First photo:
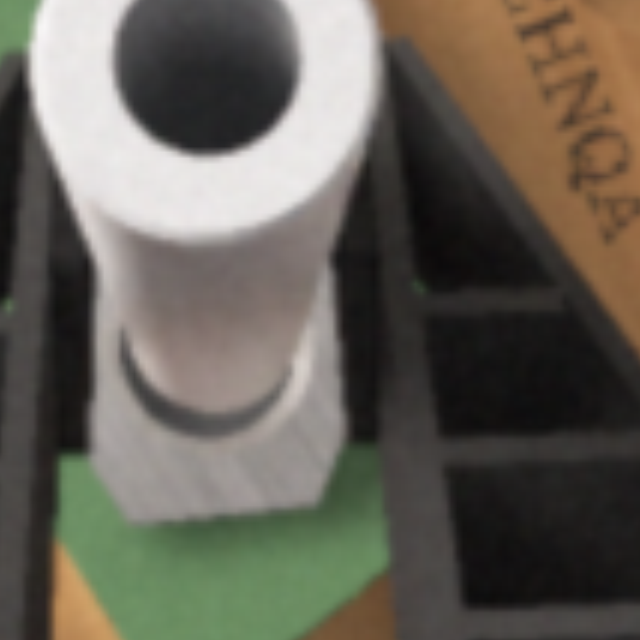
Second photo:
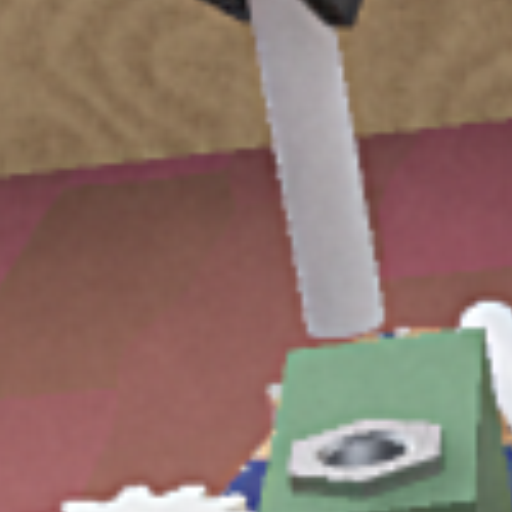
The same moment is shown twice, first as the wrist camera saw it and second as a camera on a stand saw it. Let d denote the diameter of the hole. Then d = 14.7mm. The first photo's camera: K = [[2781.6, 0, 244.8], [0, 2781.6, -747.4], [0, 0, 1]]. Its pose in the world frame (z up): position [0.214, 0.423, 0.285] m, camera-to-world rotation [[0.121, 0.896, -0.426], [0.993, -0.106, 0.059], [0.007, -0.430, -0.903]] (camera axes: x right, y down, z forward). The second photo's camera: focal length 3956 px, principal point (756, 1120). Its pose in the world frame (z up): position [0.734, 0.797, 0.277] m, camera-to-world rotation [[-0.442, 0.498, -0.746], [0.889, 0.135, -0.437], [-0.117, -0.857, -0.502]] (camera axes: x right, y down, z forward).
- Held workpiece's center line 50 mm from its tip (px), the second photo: (294, 31)
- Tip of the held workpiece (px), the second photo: (346, 324)
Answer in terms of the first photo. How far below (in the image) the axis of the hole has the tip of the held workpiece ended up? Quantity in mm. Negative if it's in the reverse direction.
-0.1
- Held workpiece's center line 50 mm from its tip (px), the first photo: (213, 242)
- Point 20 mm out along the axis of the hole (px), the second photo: (345, 338)
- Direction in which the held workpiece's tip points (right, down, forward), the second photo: [0.12, 0.86, 0.50]
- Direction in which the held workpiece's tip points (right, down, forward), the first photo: [-0.01, 0.43, 0.90]
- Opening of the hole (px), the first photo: (208, 341)
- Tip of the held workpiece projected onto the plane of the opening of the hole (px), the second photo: (368, 449)
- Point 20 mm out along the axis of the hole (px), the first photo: (206, 320)
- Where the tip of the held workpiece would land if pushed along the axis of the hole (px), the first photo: (216, 339)
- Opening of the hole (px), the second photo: (364, 449)
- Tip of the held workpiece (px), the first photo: (215, 316)
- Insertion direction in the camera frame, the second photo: [0.12, 0.86, 0.50]
